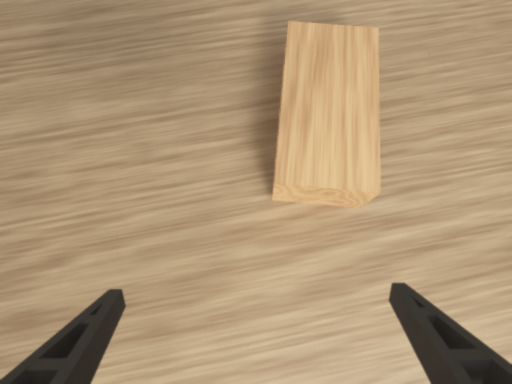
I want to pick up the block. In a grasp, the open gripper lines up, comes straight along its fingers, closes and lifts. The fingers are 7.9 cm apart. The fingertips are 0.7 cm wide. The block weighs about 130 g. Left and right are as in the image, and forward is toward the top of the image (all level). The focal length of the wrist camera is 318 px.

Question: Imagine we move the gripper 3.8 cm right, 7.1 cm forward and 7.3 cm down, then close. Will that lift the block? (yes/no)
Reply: yes

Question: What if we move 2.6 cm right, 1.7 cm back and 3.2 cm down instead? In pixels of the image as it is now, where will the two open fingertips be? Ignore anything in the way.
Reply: (221, 342) and (431, 337)

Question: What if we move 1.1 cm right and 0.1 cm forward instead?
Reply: (163, 293) and (428, 287)

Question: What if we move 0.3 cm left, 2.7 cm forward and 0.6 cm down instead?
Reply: (132, 212) and (364, 207)

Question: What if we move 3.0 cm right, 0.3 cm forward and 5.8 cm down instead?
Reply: (237, 286) and (403, 282)

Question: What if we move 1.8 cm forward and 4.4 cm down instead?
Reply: (168, 251) and (345, 247)

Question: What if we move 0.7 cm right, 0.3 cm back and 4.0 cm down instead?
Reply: (179, 302) and (369, 298)
